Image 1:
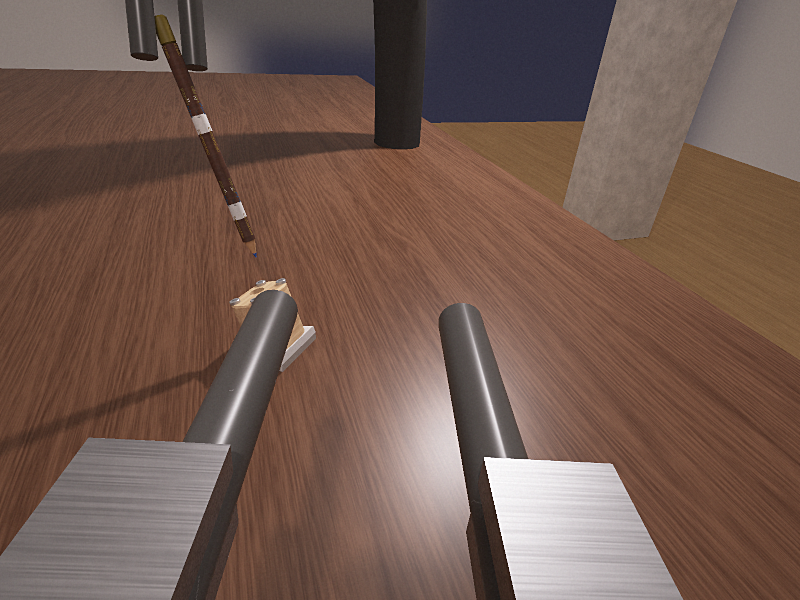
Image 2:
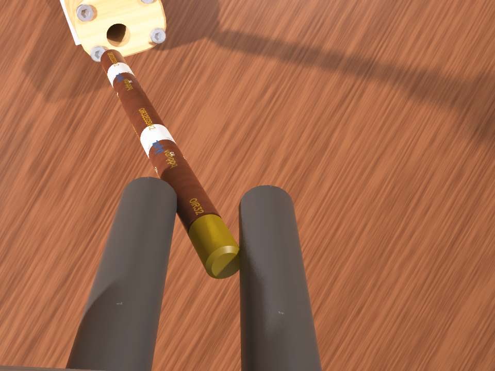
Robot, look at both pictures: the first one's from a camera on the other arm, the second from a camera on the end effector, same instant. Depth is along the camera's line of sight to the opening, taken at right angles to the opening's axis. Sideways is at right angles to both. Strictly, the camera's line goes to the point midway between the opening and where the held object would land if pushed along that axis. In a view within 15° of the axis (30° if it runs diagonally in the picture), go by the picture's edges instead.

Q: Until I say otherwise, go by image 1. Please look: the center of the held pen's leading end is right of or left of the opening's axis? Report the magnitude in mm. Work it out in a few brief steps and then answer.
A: Leading end at [256, 257], opening at [256, 291]
Gap along the axis ≈ 20.4 mm
Pushed straight in, it lands at [267, 285]
Its miss has a component of 12.3 px right
Scale that way ≈ 1.57 px/mm
Offset = 12.3 / 1.57 = 7.8 mm
=> right, 7.8 mm
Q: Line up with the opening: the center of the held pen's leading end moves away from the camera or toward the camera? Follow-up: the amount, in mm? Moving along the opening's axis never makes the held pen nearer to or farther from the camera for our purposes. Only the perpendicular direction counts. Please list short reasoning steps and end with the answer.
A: Image 1: leading end at [256, 257], opening at [256, 291]
Image 2: leading end at [106, 50], opening at [118, 35]
Let g be the gap along the axis, d the offset away from image 1's camera, and s the offset to the right in image 1
s ≈ 7.8 mm
In image 1 it looks 20.5 mm out along the axis: 0.96 g + 0.29 d = 20.5
In image 2 it looks -7.1 mm across the axis (right is positive): -0.86 d - 0.51 s = -7.1
Solving: g = 20.3 mm, d = 3.6 mm
=> toward, 3.6 mm
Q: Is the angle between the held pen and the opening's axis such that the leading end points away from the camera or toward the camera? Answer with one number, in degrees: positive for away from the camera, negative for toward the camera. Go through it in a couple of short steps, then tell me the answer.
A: If it were straight, the held pen would be seen about 77° from end-on
It's seen about 77° from end-on
Its tail end leans 77 - 77 = 0°
=> 0
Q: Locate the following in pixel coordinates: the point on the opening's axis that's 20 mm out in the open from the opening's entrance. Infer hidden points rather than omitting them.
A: [245, 263]
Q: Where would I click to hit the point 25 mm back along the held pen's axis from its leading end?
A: [241, 220]
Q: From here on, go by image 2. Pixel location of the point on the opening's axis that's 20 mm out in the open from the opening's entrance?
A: [128, 50]
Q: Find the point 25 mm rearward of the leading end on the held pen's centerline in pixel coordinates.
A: [118, 72]
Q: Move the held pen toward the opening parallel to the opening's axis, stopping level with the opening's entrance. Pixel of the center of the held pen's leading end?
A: [97, 34]
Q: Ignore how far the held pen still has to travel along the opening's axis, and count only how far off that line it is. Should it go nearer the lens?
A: No
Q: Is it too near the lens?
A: Yes
